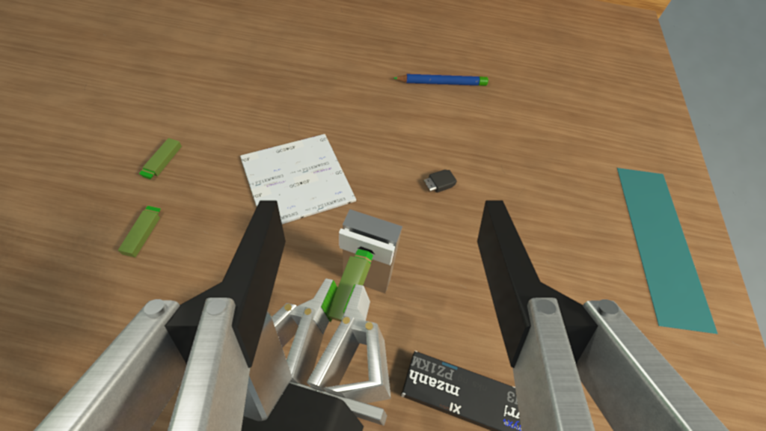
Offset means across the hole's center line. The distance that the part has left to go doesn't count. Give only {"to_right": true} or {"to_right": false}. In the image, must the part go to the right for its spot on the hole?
{"to_right": true}
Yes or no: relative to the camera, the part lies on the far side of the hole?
No
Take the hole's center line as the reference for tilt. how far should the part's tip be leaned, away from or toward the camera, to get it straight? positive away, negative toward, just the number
+7.7°
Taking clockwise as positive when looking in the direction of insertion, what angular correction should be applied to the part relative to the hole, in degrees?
17.2°
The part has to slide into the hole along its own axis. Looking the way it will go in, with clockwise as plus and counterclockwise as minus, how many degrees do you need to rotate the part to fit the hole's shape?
+17.2°
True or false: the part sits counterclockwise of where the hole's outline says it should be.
True.
